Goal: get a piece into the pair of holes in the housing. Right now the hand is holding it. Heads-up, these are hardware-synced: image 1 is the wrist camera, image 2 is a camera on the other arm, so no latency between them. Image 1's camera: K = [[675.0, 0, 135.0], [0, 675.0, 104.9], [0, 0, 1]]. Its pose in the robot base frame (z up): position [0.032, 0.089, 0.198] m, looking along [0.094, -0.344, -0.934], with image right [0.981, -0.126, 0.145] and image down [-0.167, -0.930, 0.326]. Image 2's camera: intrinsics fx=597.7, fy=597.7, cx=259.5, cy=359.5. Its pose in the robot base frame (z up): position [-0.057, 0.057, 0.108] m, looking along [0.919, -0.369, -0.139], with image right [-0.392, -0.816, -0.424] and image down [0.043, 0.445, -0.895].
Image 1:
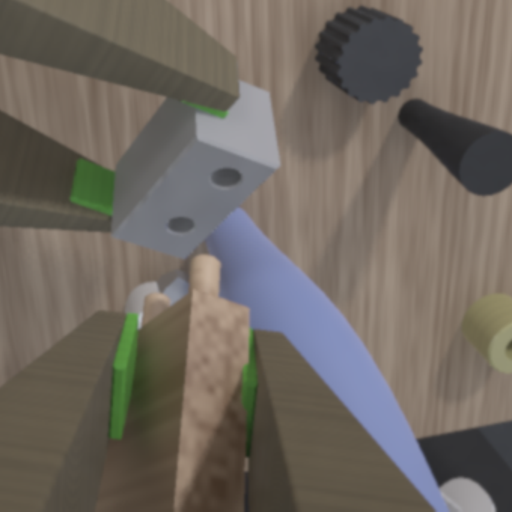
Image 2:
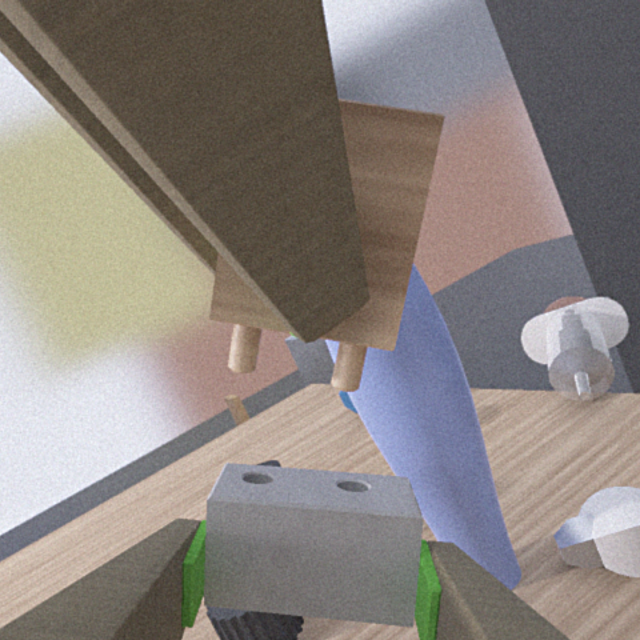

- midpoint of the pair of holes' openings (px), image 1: (202, 203)
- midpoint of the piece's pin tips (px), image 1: (180, 279)
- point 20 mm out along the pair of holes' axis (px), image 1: (206, 281)
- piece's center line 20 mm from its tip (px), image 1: (170, 383)
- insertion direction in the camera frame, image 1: [0.03, -0.70, 0.71]
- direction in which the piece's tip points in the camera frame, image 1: [0.14, -0.76, 0.64]
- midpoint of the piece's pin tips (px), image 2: (292, 379)
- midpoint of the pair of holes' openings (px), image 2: (305, 481)
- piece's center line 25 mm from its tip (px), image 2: (315, 250)
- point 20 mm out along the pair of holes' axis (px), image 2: (310, 390)
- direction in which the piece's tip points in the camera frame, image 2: [-0.15, 0.96, 0.24]
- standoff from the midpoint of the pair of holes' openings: 23.7 mm
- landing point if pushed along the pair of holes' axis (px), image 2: (286, 494)
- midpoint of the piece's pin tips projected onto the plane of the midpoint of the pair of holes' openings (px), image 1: (178, 184)
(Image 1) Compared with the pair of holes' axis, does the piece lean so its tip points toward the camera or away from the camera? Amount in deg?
toward, 4°
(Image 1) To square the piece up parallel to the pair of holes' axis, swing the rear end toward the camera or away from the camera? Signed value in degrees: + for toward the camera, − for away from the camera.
4
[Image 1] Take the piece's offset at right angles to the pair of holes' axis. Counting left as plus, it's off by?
5.2 mm
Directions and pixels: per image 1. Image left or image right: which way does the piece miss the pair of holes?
Image left
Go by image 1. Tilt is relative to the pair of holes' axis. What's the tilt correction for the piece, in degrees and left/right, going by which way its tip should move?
6° left
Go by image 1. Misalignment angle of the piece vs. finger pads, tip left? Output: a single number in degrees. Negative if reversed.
0
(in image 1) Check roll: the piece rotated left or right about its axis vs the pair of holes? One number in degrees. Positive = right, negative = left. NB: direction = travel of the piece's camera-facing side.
-1
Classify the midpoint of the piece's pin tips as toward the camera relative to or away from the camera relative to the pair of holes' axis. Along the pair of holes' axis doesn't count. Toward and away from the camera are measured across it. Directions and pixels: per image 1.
toward
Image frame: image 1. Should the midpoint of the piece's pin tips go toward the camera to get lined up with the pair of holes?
no
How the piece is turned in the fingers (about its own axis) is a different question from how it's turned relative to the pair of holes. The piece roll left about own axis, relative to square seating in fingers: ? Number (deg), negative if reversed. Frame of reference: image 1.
-26
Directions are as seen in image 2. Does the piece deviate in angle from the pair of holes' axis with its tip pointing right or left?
left
